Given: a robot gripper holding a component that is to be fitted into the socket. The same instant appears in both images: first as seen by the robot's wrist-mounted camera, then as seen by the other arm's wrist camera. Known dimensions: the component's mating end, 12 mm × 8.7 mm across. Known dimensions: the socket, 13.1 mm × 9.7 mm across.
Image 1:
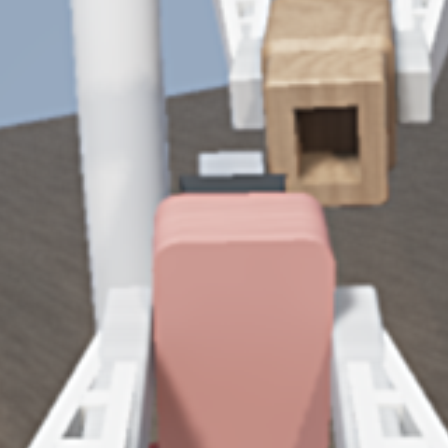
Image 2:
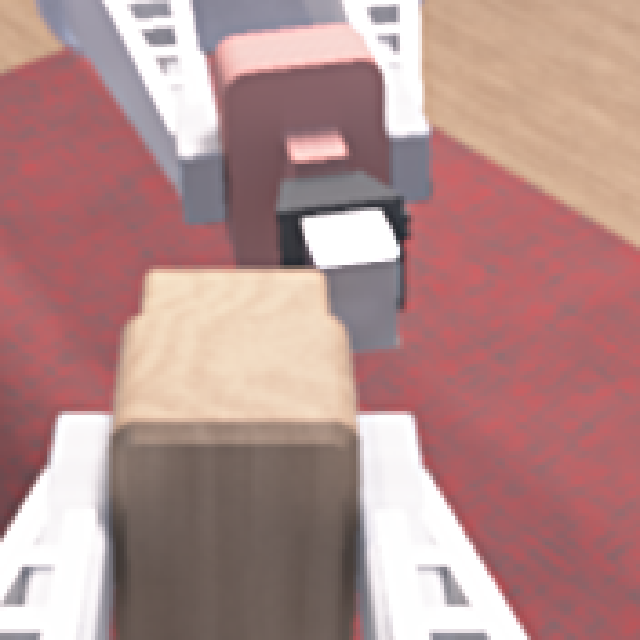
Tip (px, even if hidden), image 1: [230, 189]
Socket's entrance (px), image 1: [327, 145]
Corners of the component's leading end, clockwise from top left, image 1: [201, 153], [259, 152], [259, 224], [203, 225]
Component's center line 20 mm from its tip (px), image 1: [235, 253]
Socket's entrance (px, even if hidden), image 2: [235, 364]
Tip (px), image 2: [360, 306]
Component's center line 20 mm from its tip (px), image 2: [329, 227]
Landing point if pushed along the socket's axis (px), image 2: [368, 363]
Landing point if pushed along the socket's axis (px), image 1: [238, 148]
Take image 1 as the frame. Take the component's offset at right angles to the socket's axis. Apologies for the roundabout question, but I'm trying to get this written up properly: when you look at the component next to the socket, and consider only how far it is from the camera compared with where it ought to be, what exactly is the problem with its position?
It's too far from the camera
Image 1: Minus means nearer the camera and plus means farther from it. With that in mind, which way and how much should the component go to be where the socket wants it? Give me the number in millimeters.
-2.3 mm
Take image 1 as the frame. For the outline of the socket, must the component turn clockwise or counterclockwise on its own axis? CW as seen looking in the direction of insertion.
Counterclockwise
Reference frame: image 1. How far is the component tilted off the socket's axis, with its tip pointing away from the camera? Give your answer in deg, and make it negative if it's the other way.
+4
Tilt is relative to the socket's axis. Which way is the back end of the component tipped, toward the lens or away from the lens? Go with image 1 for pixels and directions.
Toward the lens
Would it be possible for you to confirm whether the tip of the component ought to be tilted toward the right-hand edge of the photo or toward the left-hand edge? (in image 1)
It ought to be tilted toward the right-hand edge.
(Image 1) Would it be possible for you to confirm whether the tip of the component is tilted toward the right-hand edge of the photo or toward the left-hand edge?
It is tilted toward the left-hand edge.
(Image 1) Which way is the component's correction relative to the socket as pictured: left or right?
Right
